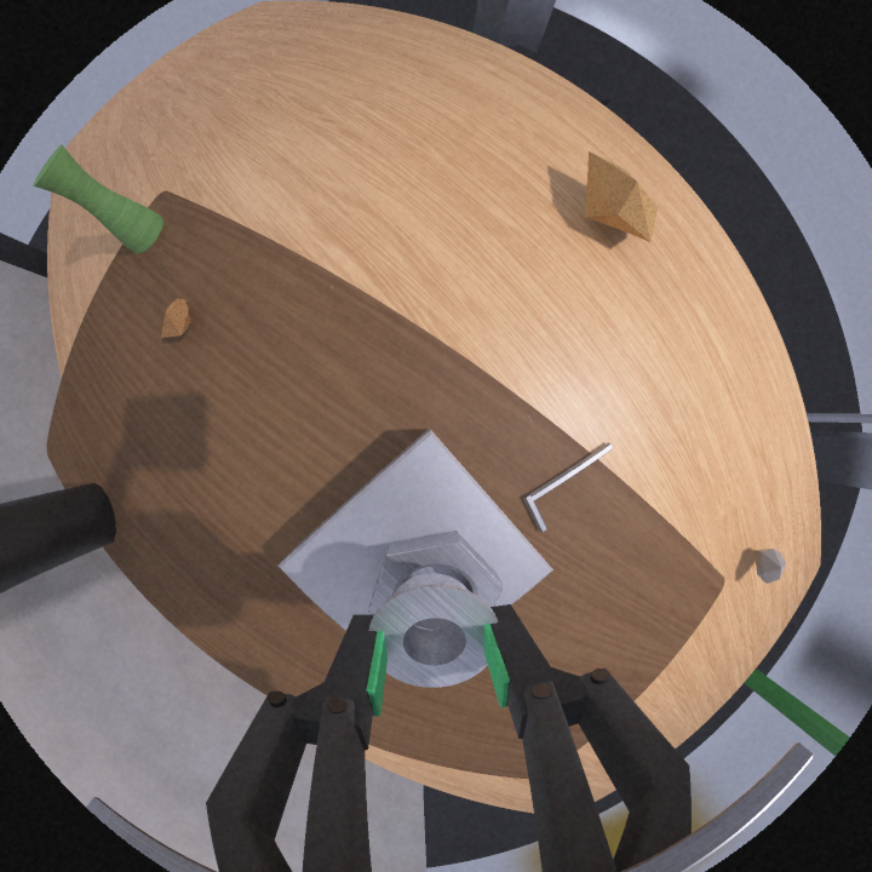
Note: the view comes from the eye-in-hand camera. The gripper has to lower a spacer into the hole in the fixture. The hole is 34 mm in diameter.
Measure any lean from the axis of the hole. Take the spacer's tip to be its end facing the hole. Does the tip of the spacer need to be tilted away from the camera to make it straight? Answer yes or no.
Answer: no
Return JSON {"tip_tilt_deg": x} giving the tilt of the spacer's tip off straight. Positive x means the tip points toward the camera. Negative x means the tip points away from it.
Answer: {"tip_tilt_deg": -3}
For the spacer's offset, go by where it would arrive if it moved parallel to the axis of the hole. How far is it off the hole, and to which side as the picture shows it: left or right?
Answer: 1.7 mm to the left
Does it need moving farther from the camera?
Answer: Yes.
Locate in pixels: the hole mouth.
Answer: [435, 601]
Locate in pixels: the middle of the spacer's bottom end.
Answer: [432, 609]
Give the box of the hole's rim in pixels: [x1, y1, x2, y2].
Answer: [396, 568, 474, 631]
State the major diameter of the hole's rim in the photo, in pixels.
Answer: 78
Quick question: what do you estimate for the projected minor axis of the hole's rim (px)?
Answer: 63
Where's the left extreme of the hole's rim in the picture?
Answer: [396, 604]
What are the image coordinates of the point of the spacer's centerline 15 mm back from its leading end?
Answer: [433, 630]
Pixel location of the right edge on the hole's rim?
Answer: [474, 598]
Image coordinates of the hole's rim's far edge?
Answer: [438, 631]
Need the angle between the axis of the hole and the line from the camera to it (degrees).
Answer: 32
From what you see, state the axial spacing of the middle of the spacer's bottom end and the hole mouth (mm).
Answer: 15.7
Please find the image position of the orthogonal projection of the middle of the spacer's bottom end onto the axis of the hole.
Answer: [437, 622]
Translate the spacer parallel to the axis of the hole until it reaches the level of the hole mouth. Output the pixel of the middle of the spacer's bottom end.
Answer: [430, 589]
